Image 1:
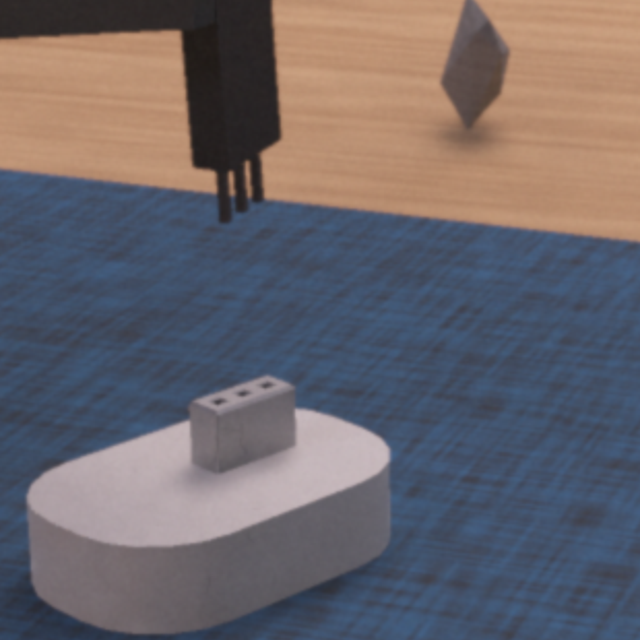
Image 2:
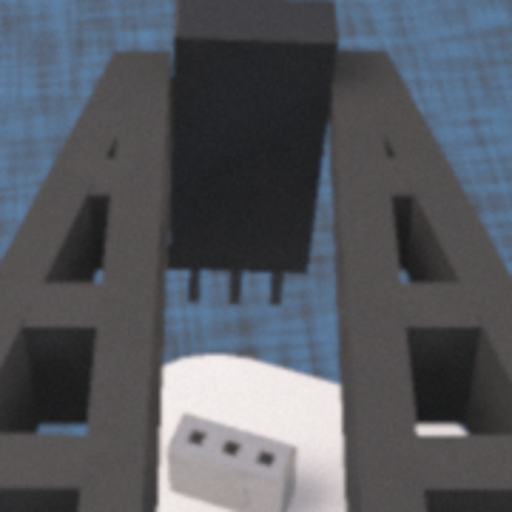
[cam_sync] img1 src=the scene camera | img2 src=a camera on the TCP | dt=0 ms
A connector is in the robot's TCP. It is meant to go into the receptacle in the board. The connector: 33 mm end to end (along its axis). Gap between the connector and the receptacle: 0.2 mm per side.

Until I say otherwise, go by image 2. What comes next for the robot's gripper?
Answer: Tilt the connector's back end 3 degrees left, pivoting on its tip. Roll it 19 degrees clockwise, as seen from its back end. Move the connector 0.9 mm towards the camera. Then push it straight in.
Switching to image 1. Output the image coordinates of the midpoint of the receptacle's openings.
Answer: [242, 392]
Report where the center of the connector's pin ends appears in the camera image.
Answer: [242, 211]
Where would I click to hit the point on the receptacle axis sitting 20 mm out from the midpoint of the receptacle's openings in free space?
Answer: [237, 223]
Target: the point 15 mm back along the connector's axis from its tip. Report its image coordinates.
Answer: [231, 79]
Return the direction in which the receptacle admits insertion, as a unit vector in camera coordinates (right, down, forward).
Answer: [-0.03, 0.93, 0.36]
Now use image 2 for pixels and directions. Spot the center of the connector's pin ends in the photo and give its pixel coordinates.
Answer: [234, 299]
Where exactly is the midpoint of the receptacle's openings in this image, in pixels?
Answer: [231, 446]
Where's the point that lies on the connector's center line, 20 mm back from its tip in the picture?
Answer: [246, 142]
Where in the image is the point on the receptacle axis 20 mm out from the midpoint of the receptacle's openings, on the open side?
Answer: [229, 319]
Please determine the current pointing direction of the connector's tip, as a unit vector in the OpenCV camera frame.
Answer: [-0.03, 0.70, 0.72]
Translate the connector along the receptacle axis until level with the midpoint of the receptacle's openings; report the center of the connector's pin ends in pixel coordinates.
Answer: [236, 438]
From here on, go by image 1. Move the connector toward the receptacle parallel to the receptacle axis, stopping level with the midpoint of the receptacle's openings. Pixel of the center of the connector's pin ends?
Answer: [247, 395]
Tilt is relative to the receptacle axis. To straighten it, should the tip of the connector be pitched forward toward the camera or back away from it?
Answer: The tip should be pitched forward toward the camera.
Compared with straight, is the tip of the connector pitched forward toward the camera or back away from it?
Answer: The tip is pitched back away from the camera.
